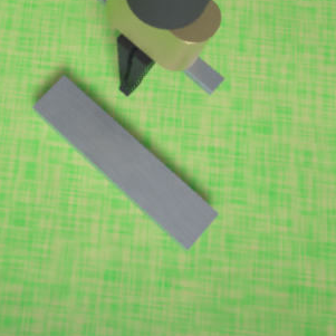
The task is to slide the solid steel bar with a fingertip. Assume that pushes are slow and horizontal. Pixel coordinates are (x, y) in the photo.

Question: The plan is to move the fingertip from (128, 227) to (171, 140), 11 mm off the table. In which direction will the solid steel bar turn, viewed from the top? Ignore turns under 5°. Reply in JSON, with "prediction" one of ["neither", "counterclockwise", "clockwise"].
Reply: {"prediction": "counterclockwise"}
